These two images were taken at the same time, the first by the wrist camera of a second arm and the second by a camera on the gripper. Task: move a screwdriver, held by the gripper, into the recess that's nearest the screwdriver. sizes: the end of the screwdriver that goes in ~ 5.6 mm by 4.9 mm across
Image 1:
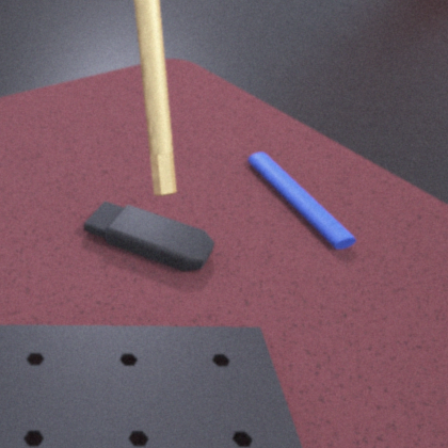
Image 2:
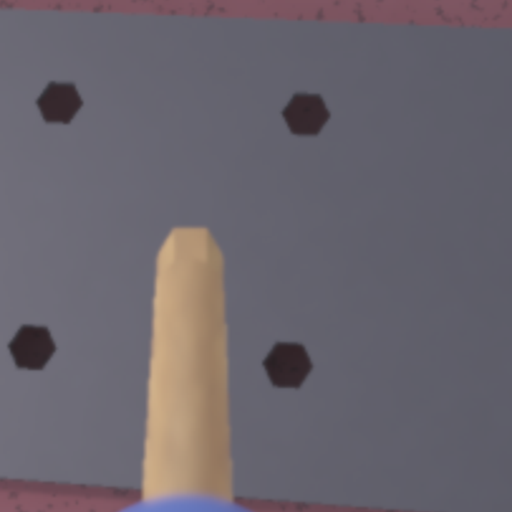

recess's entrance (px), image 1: (128, 359)
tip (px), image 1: (165, 194)
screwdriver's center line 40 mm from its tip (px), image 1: (148, 20)
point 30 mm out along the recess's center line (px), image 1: (140, 294)
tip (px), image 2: (190, 253)
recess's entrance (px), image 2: (287, 364)
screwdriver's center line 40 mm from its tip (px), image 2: (188, 437)
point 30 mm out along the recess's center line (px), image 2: (258, 321)
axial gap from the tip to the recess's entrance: 64.8 mm
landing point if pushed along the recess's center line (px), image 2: (271, 363)
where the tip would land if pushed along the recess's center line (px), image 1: (134, 359)
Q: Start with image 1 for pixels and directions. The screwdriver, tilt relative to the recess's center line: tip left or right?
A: right
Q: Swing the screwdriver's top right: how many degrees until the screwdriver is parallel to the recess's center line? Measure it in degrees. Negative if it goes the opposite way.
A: +16
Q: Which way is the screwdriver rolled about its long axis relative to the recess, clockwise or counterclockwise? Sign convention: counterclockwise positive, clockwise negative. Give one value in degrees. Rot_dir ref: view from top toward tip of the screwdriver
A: +2
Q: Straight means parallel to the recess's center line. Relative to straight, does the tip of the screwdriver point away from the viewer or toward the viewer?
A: toward
